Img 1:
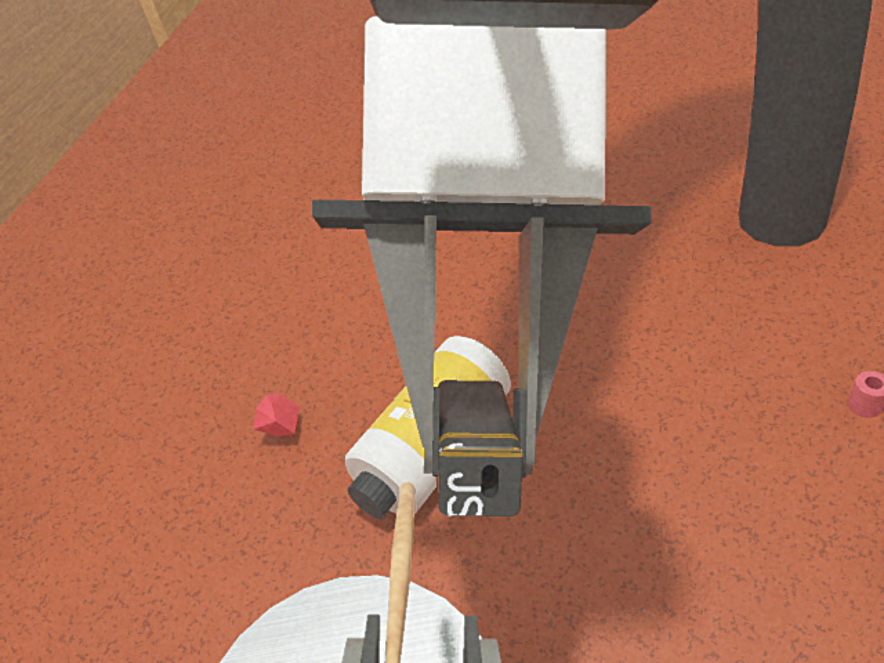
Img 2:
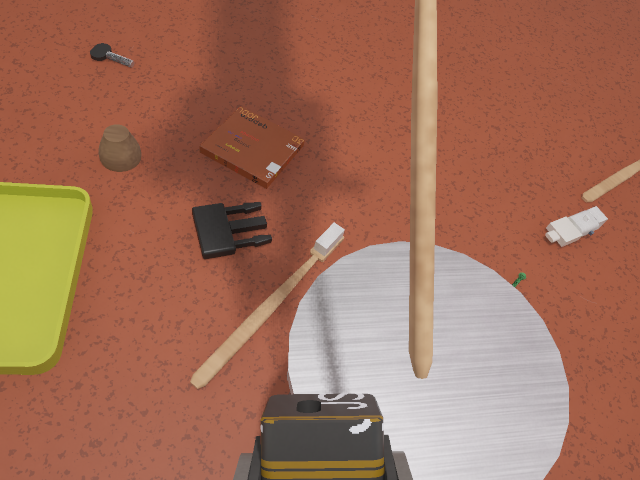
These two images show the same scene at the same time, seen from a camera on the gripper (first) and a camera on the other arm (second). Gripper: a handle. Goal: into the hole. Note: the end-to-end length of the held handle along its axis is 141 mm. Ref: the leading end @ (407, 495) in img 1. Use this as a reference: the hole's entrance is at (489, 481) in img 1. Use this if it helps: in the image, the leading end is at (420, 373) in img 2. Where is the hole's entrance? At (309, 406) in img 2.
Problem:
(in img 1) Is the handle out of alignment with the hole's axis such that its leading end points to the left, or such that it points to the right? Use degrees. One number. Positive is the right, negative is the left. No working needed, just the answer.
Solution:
-1
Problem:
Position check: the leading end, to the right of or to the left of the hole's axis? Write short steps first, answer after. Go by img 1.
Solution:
Leading end at (407, 495), hole at (489, 481)
Gap along the axis ≈ 6.3 mm
Pushed straight in, it lands at (408, 485)
Its miss has a component of 81.8 px to the left
Scale that way ≈ 3.37 px/mm
Offset = 81.8 / 3.37 = 24.3 mm
Final answer: Left
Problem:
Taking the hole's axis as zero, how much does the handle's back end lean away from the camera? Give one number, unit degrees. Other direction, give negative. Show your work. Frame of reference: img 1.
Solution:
If it were straight, the handle would be seen about 26° from end-on
It's seen about 14° from end-on
Its back end leans 26 - 14 = 12° nearer to the camera, so its leading end points further from the camera
Final answer: -12
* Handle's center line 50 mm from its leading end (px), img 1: (402, 551)
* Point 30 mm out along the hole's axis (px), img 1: (498, 530)
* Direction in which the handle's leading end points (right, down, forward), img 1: [-0.02, -0.04, 1.00]
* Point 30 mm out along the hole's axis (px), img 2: (307, 266)
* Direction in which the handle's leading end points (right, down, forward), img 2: [0.01, 0.99, 0.16]
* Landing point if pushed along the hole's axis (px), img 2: (420, 402)
